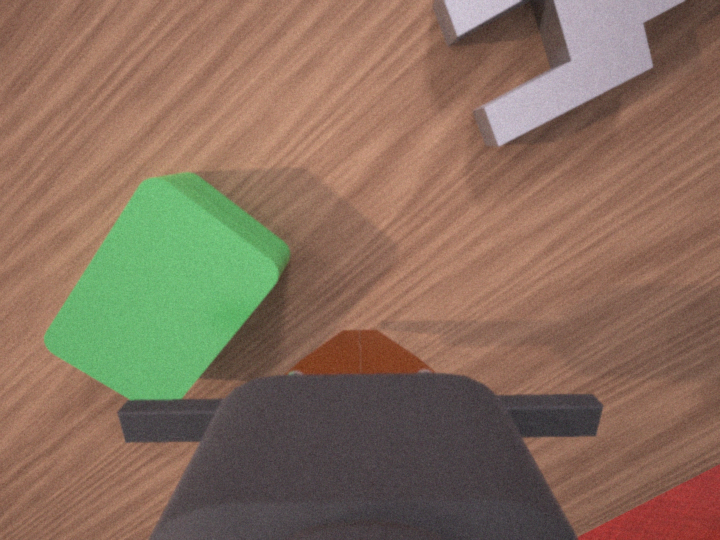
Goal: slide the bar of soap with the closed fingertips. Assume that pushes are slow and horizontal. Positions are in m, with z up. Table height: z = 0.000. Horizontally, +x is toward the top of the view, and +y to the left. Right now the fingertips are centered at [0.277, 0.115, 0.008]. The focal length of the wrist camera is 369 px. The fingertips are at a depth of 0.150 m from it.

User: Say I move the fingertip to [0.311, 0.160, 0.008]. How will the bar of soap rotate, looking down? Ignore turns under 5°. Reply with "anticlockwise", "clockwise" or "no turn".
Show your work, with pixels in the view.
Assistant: The push goes from [359, 333] to [241, 253].
In the view, it goes mostly left.
The center of mass is at [173, 296]. Projected to the push's height, it's at [178, 292].
The push's line passes above the center of mass.
Pushing left, above the center of mass, turns it counterclockwise.
Answer: anticlockwise
